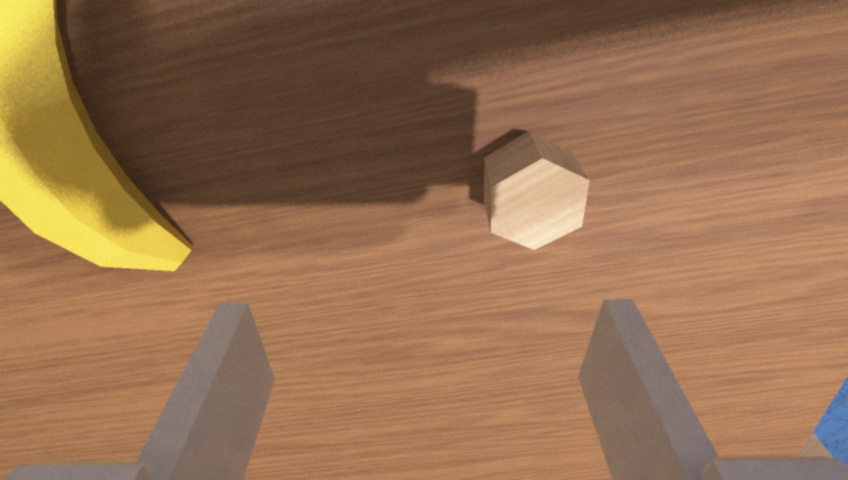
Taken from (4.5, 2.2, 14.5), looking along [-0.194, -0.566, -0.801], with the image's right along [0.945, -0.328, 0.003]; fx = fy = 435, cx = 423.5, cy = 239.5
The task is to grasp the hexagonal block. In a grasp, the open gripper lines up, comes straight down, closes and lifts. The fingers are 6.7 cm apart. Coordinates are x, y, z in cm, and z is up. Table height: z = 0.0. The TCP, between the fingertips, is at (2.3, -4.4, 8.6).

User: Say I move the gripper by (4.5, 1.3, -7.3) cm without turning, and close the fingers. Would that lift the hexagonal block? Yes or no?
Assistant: No

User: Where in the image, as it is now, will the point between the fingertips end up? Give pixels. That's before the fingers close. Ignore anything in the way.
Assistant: (549, 91)

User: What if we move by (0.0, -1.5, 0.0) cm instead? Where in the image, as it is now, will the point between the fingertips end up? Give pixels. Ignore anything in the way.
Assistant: (447, 380)

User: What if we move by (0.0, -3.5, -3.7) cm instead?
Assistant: (461, 317)

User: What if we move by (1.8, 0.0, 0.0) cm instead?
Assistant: (511, 319)

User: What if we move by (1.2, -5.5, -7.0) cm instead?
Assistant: (497, 283)
